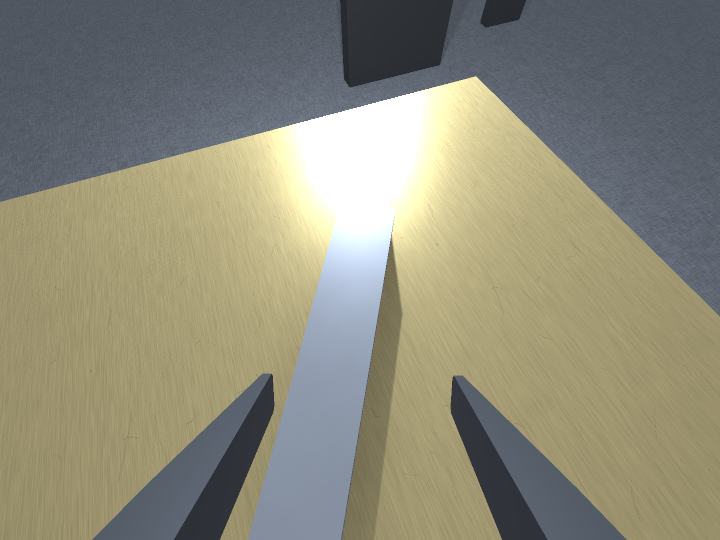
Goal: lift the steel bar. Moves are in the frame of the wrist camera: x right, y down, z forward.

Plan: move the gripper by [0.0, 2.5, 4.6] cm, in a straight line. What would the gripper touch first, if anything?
The steel bar
